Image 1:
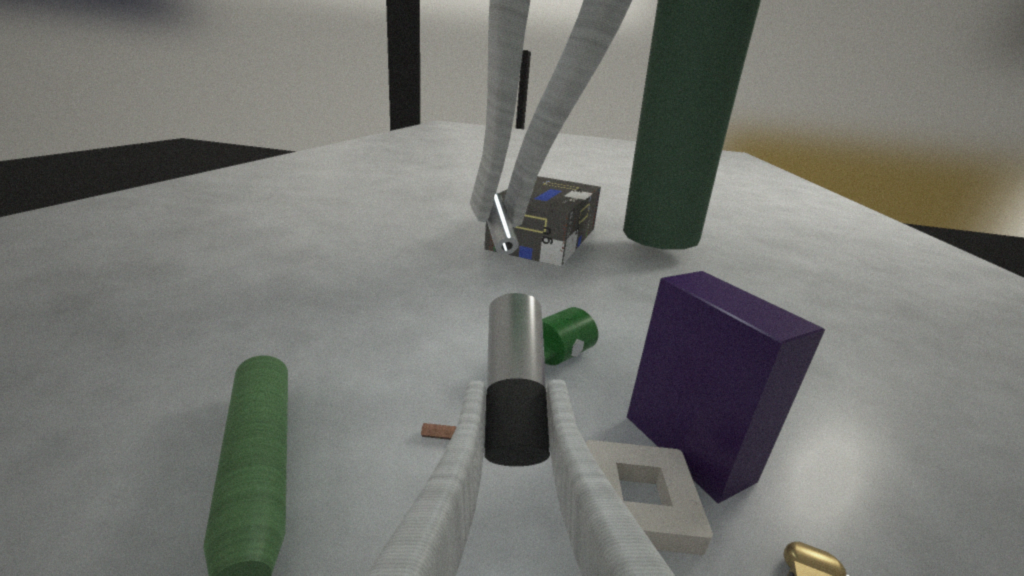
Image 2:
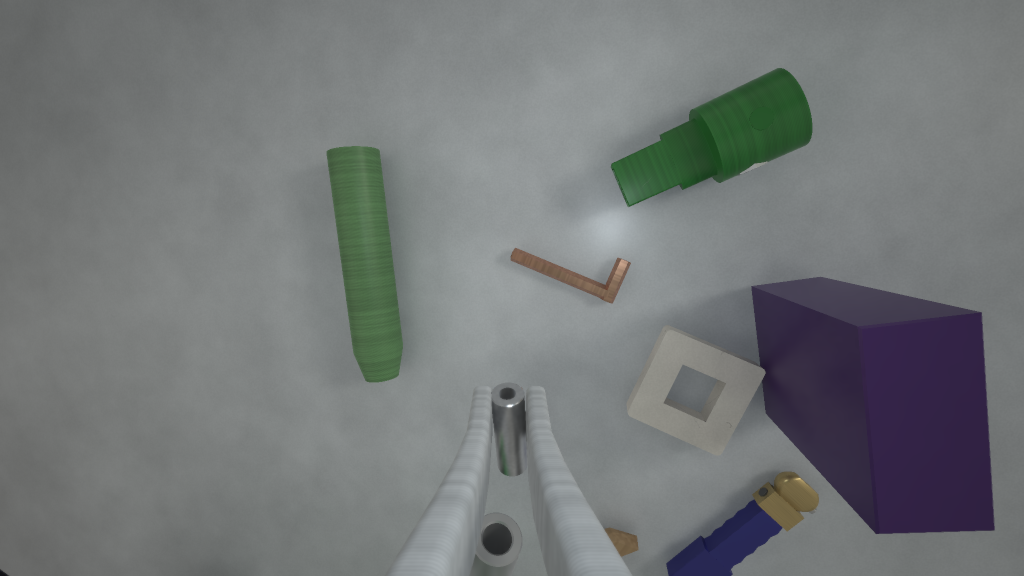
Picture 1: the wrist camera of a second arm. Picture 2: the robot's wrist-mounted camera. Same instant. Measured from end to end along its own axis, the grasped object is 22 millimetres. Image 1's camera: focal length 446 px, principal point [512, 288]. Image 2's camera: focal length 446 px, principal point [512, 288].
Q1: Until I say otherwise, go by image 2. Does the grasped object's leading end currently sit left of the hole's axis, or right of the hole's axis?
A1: left
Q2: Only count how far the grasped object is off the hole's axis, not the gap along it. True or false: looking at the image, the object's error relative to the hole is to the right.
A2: False
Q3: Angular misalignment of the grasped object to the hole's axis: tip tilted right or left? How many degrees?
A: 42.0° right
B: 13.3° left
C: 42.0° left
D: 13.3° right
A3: D
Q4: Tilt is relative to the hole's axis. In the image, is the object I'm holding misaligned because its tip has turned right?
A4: Yes
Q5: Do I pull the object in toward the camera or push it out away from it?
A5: Pull it in toward the camera, 4.8 mm.
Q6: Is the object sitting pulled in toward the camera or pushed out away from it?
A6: Pushed out away from the camera, 4.8 mm.
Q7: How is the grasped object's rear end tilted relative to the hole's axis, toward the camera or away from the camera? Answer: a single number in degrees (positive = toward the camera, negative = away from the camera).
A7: -2.7
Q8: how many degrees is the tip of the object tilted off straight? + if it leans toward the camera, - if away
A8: +2.7°
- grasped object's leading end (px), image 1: [507, 246]
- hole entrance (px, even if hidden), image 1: [515, 307]
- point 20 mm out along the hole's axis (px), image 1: [514, 250]
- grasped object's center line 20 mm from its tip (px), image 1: [492, 204]
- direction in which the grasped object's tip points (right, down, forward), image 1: [0.24, 0.75, -0.62]
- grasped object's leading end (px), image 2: [512, 463]
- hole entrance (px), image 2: [497, 537]
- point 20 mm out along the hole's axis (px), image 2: [509, 498]
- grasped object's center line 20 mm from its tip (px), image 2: [507, 400]
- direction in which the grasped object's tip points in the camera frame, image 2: [0.05, 0.86, 0.51]
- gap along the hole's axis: 26.1 mm
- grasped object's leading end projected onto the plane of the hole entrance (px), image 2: [496, 517]
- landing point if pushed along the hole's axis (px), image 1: [507, 318]
